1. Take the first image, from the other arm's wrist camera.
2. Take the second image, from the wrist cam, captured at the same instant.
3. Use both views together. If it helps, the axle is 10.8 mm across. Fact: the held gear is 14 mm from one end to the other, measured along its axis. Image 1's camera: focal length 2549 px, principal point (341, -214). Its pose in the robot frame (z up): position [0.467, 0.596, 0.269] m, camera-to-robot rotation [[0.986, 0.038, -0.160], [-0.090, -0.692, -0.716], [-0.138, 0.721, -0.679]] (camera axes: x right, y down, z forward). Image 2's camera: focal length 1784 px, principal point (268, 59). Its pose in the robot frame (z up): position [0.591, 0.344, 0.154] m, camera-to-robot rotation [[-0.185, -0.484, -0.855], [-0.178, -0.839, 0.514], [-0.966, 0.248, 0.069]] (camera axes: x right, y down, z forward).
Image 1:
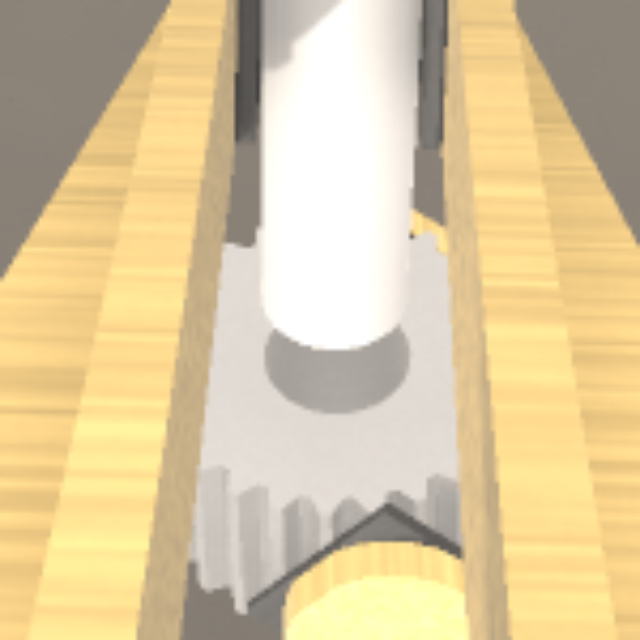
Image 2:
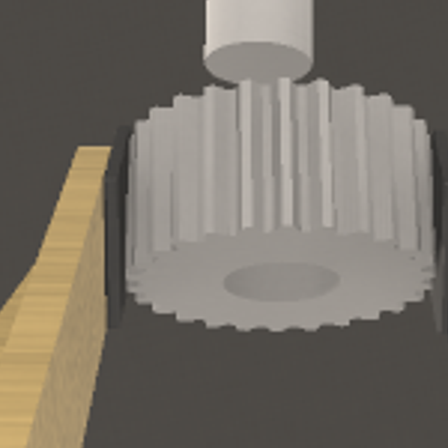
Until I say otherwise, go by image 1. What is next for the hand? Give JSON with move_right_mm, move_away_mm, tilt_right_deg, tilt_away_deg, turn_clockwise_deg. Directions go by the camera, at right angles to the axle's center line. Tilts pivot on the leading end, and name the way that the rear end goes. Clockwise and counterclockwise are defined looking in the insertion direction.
{"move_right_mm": -0.4, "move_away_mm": -2.2, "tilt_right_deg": -2, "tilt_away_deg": -2, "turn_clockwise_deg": 0}
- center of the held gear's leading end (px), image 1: (337, 355)
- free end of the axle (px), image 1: (334, 295)
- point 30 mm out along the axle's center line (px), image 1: (326, 560)
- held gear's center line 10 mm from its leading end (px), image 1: (339, 440)
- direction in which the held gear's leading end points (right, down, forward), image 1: [-0.01, -0.80, -0.60]
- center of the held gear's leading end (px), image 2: (278, 144)
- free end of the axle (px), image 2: (258, 64)
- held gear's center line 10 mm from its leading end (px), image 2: (281, 239)
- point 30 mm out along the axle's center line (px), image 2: (252, 356)
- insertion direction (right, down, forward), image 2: [0.02, -0.91, 0.42]
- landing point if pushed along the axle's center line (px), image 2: (280, 62)
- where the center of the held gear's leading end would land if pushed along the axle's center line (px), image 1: (339, 273)
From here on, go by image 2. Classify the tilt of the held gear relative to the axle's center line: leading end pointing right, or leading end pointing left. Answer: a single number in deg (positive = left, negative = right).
2
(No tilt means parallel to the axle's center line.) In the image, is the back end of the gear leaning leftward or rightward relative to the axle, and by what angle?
Rightward, 2°
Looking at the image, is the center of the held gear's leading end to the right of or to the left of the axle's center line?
right
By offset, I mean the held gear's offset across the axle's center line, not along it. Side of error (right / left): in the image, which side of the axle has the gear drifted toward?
Right
